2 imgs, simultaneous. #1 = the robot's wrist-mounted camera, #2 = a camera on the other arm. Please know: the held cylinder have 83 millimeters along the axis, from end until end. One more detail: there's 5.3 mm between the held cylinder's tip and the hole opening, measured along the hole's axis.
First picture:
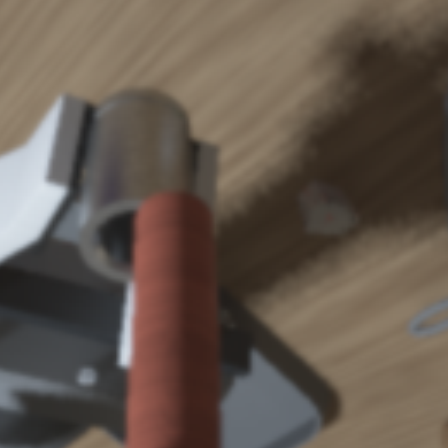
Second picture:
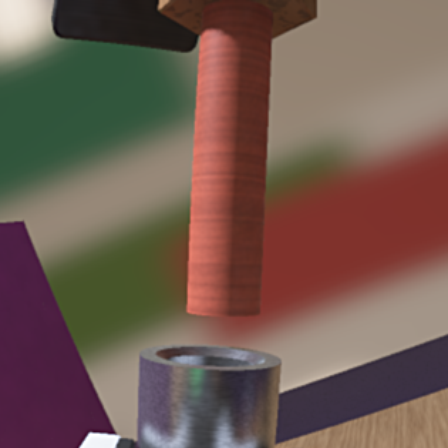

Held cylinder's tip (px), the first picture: [174, 219]
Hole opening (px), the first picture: [138, 243]
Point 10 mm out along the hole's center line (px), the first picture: [138, 285]
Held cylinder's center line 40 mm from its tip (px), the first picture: [174, 435]
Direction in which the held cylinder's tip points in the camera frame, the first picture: [0.00, -0.85, 0.53]
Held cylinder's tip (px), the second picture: [223, 312]
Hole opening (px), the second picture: [210, 355]
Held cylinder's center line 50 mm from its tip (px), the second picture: [236, 26]
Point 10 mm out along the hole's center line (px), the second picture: [214, 287]
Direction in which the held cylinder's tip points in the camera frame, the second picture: [-0.04, 0.98, 0.18]
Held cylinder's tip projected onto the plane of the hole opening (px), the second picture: [221, 344]
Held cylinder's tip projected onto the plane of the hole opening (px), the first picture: [174, 197]
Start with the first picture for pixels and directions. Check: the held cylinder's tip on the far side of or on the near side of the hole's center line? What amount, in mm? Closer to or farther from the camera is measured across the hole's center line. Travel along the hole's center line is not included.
Near side, 10.7 mm
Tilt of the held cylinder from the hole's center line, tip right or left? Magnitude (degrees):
Right, 1.6 degrees
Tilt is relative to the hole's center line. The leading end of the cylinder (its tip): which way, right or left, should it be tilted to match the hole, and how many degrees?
Left, 1.6°
